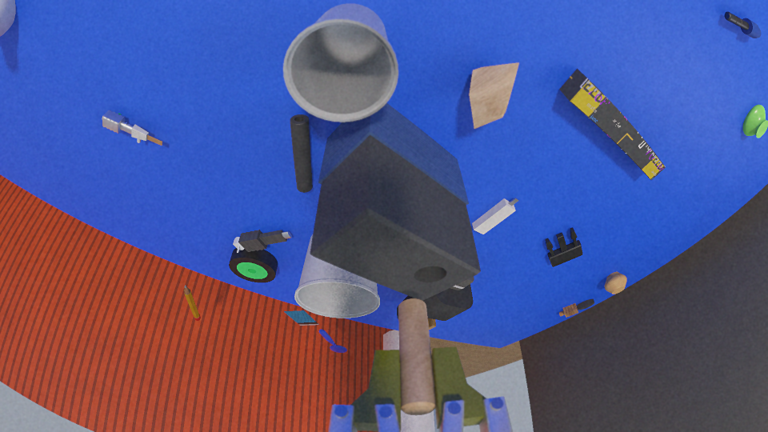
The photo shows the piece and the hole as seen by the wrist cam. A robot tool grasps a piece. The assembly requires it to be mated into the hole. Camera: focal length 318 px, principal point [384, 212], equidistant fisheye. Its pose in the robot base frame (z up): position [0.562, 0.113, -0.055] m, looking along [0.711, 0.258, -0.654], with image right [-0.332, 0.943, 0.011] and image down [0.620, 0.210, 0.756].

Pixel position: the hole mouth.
[430, 274]
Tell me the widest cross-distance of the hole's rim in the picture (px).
33
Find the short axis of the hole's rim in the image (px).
16
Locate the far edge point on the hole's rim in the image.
[430, 282]
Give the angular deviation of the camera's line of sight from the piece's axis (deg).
51
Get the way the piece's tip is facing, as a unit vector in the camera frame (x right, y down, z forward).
[0.01, -0.56, 0.83]
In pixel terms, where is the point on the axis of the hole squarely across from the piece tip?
[432, 296]
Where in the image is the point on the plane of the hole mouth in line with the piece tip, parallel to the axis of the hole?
[410, 284]
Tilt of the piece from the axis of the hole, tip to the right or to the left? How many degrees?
1 degree left
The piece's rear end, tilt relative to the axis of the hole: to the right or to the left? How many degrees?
1 degree right
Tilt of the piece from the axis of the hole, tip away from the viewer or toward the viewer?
away
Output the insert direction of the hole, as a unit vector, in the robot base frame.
[0.00, 0.00, -1.00]
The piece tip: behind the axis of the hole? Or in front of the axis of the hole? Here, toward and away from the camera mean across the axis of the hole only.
behind
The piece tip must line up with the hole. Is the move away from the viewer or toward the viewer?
toward
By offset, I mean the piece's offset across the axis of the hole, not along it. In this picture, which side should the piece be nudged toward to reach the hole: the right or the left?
It should be nudged toward the right.
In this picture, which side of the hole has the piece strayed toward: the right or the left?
It has strayed toward the left.
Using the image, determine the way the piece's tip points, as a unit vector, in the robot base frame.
[0.24, 0.10, -0.97]
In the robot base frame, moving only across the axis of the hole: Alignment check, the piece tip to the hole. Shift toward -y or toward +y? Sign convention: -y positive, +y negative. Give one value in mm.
-4.6
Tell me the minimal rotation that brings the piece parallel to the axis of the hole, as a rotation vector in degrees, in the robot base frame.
[-6, 14, 0]
